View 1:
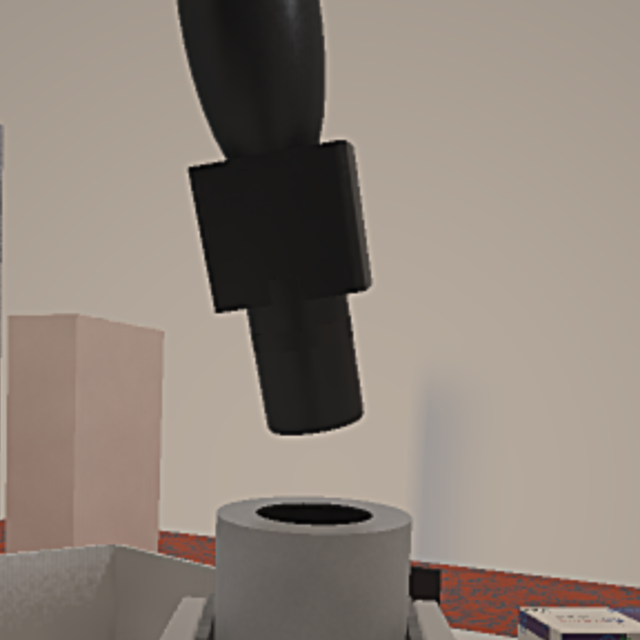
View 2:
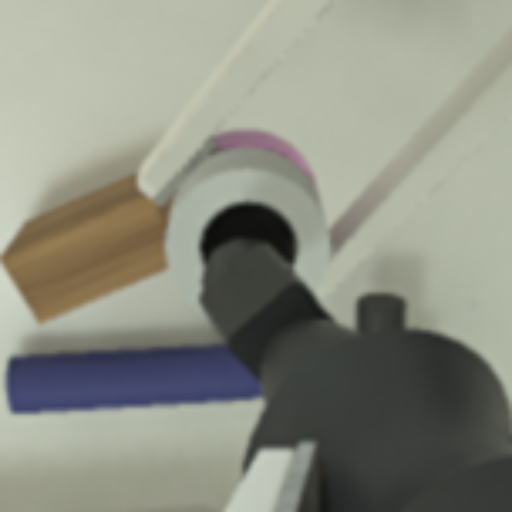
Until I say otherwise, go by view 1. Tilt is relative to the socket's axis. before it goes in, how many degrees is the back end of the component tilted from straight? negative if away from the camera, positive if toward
+8°
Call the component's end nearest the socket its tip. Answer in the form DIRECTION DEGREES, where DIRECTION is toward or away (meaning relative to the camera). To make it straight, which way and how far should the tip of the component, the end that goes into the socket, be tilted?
toward 8
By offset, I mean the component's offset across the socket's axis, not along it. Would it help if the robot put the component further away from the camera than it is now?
No
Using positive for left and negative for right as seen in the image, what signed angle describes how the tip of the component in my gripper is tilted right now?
-11°
